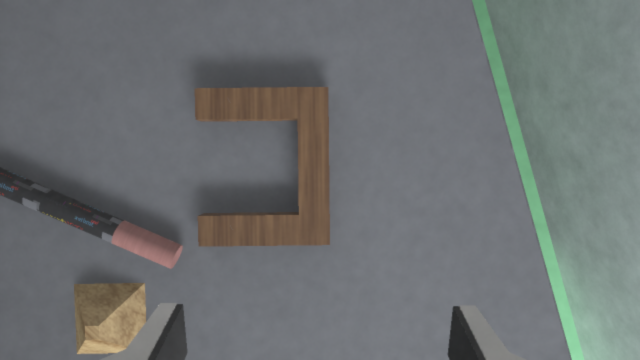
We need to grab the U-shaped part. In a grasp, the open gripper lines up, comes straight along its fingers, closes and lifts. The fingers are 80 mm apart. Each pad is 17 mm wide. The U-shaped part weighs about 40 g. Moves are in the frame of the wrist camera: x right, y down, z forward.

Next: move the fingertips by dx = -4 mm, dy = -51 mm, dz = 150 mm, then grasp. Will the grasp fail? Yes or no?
No
